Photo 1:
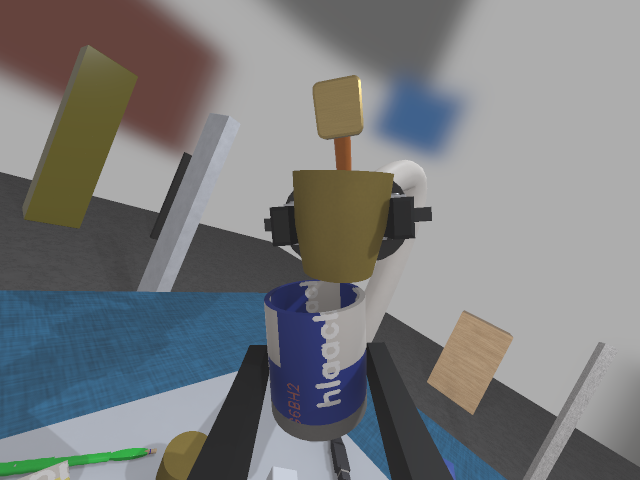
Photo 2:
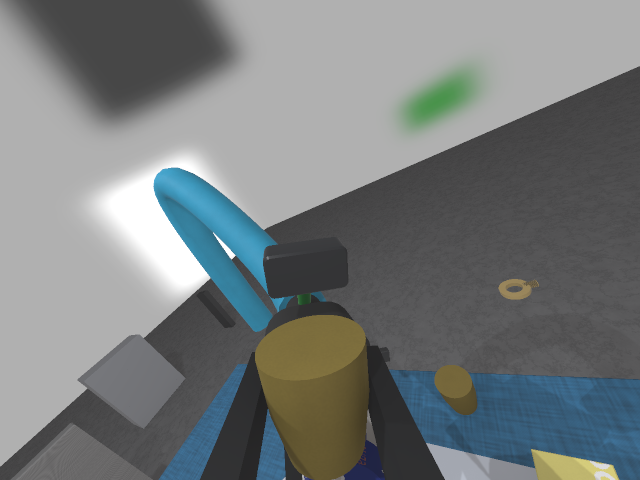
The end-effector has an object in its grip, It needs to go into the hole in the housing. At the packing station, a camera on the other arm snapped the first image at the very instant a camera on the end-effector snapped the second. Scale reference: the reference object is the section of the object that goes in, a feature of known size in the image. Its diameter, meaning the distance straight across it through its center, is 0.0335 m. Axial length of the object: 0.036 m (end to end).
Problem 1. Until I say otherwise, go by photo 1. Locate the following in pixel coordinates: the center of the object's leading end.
(337, 269)

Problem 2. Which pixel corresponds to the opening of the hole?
(314, 293)

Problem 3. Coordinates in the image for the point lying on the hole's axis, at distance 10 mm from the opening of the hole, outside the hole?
(313, 268)

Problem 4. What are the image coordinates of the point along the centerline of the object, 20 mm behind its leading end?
(340, 218)

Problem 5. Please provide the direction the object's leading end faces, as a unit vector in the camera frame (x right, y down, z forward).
[-0.03, 0.97, 0.22]

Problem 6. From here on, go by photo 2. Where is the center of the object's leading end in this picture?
(326, 437)

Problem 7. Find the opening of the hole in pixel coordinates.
(350, 440)

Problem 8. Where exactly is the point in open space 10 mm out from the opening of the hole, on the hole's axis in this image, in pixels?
(349, 418)

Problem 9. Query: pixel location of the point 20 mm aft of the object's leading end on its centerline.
(317, 385)

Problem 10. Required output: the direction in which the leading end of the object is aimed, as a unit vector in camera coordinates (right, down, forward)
[0.15, 0.98, 0.14]

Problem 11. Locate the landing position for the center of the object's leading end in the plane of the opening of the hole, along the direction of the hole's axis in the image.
(327, 455)

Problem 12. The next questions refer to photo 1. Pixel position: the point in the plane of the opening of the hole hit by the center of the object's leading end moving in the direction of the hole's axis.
(338, 290)

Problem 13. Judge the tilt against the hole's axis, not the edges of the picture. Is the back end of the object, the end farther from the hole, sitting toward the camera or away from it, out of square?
Toward the camera

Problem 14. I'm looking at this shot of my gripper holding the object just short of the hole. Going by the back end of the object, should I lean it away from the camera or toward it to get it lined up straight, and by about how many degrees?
Away from the camera, 5°

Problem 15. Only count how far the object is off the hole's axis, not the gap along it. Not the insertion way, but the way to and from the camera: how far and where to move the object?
3.4 mm closer to the camera

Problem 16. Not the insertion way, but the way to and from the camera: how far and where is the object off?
3.4 mm too far from the camera

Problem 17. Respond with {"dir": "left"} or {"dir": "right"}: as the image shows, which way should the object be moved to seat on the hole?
{"dir": "left"}

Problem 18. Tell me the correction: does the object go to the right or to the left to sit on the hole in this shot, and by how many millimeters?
To the left, 9.1 millimeters

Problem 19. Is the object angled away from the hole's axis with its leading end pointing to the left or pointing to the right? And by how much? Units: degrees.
left, 4°

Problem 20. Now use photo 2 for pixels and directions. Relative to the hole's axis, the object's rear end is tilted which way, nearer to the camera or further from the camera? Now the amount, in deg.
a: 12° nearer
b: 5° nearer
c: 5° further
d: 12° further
c

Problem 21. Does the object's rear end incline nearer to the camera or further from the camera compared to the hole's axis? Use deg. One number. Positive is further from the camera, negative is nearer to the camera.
5

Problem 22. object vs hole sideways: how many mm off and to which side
8.5 mm, left
